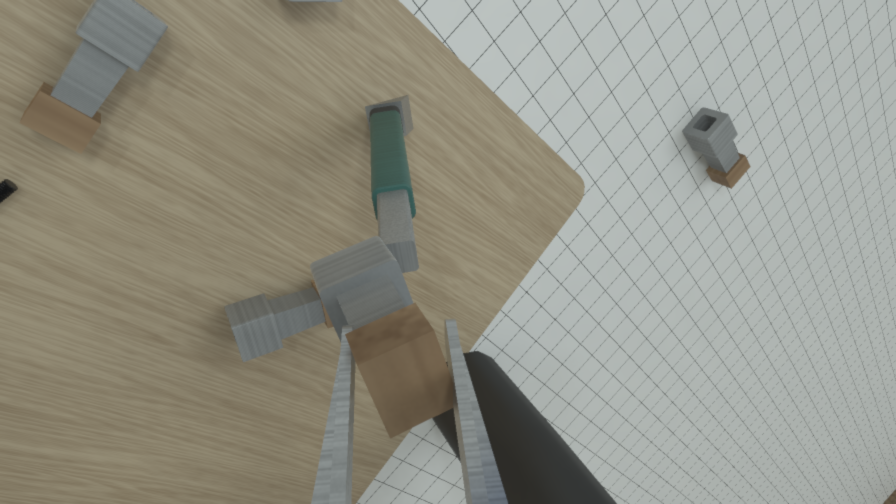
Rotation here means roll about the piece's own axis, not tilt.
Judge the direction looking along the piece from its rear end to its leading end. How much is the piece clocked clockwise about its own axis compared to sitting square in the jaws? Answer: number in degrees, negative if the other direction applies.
-16

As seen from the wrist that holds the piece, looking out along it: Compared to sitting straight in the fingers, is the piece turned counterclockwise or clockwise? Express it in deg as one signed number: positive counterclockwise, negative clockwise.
16

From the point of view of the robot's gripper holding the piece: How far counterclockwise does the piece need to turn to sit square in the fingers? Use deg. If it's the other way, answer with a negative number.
-16

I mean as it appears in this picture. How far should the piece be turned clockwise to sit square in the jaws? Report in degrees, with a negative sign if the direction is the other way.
16
